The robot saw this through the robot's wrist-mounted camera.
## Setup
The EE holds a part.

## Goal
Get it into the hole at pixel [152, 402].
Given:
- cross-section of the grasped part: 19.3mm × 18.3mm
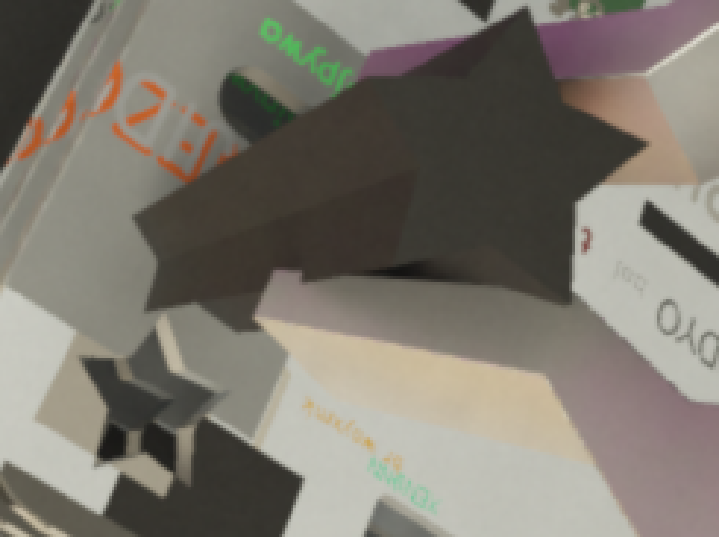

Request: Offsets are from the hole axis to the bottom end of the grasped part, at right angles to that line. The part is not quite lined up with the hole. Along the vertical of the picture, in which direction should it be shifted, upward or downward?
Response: Downward
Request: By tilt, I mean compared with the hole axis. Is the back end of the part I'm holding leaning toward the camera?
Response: Yes.
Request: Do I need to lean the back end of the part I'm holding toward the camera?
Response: No.
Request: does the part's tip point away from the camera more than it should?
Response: yes
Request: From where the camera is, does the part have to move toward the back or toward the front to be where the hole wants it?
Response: front
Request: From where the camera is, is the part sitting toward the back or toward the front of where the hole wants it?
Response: back
